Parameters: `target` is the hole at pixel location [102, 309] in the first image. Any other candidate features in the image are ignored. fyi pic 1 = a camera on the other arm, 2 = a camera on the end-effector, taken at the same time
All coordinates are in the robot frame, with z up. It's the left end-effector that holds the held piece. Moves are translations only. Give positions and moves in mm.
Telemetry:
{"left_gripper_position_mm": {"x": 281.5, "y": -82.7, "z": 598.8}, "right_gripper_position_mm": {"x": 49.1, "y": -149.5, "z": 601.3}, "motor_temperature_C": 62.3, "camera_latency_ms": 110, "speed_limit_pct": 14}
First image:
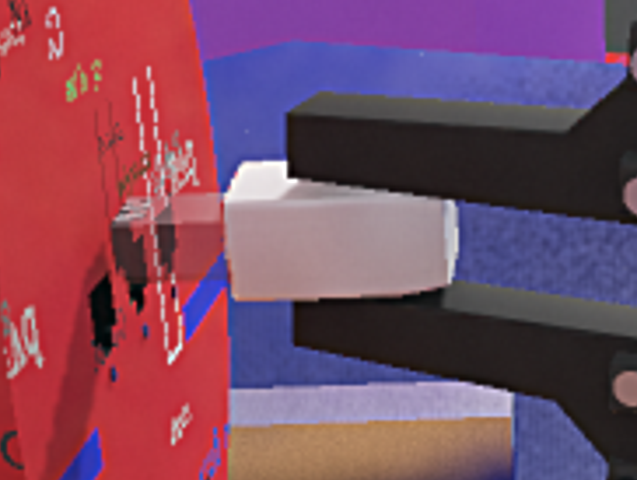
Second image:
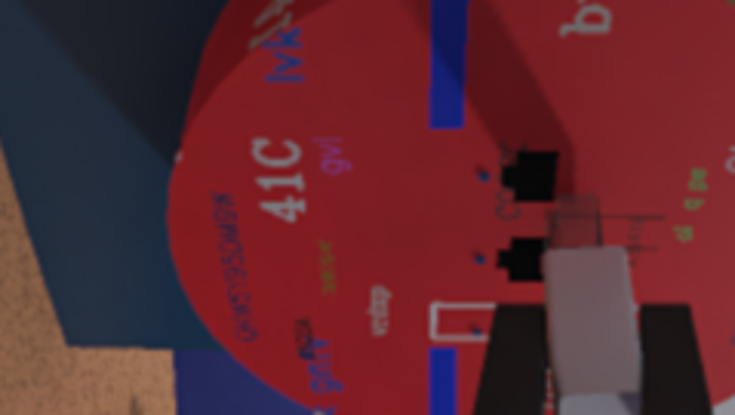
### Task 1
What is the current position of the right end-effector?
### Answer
{"x": 49.1, "y": -149.5, "z": 601.3}

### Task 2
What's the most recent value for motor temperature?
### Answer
62.3 C

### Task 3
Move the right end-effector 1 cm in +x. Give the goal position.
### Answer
{"x": 59.1, "y": -149.5, "z": 601.3}
